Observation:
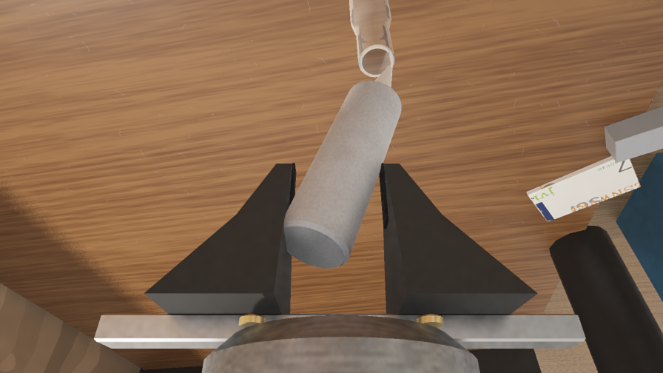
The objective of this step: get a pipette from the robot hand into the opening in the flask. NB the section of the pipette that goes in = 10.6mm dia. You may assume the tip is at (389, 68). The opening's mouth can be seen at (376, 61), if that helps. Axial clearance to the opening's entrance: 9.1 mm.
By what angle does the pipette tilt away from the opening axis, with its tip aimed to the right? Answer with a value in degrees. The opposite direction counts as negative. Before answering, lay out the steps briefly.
Tip at (389, 68)
50 mm back along its center line: (351, 157)
If it were straight, that would be at (406, 163)
The difference has a component of 53.4 px to the left
At about 3.42 px/mm, that's 53.4 / 3.42 = 15.6 mm
Its tail end leans asin(15.6 / 50) = 18° that way, so its tip points to the right
Answer: 18
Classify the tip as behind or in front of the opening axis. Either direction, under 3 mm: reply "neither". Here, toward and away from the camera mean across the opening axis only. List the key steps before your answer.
Tip at (389, 68), opening at (376, 61)
Gap along the axis ≈ 9.1 mm
Pushed straight in, it lands at (387, 55)
Its miss has a component of 4.0 px toward the viewer
Scale that way ≈ 2.26 px/mm
Offset = 4.0 / 2.26 = 1.8 mm
Answer: neither
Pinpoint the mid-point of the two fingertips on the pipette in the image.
(337, 167)
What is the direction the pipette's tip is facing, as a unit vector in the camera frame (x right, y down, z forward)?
[0.32, -0.71, 0.63]
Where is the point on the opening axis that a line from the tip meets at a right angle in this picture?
(378, 74)
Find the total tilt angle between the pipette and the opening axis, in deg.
19 deg
